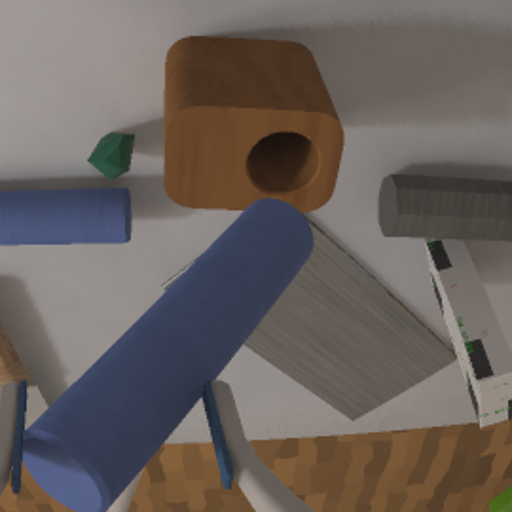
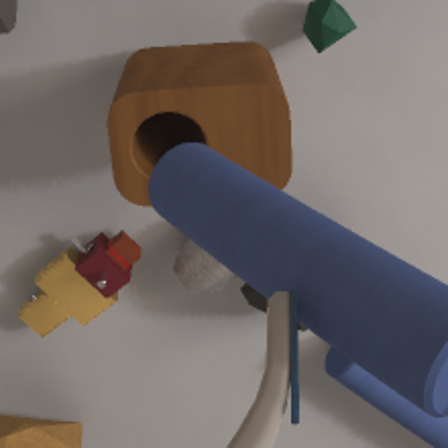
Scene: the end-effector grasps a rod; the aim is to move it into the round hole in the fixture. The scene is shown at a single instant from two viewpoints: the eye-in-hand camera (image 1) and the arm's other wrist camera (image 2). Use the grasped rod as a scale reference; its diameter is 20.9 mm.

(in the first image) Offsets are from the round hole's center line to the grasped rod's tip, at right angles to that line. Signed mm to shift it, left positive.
-5.3 mm

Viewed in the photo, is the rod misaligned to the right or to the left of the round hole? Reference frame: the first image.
Left

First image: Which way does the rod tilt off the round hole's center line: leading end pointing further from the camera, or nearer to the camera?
further

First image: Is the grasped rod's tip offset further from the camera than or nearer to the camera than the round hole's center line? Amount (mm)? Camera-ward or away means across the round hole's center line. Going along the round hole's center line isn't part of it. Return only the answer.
1.1 mm further

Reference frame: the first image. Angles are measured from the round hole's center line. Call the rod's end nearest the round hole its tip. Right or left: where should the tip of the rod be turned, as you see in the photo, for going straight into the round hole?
left

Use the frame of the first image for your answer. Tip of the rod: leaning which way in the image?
Right
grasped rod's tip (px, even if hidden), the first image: (278, 232)
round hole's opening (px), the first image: (283, 164)
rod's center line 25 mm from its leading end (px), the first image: (235, 282)
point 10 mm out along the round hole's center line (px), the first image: (288, 183)
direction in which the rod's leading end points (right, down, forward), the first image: [0.59, -0.49, 0.64]
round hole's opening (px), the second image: (169, 148)
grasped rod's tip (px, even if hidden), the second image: (183, 180)
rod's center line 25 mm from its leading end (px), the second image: (239, 219)
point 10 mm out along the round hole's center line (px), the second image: (167, 162)
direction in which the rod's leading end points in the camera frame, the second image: [-0.61, -0.23, 0.76]
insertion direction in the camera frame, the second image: [-0.11, -0.27, 0.96]
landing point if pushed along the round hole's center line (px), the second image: (184, 139)
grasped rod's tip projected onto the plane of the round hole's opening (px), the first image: (267, 170)

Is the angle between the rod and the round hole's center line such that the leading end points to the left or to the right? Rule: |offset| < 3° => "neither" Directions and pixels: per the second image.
left

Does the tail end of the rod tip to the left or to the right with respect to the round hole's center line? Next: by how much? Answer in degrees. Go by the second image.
32° right
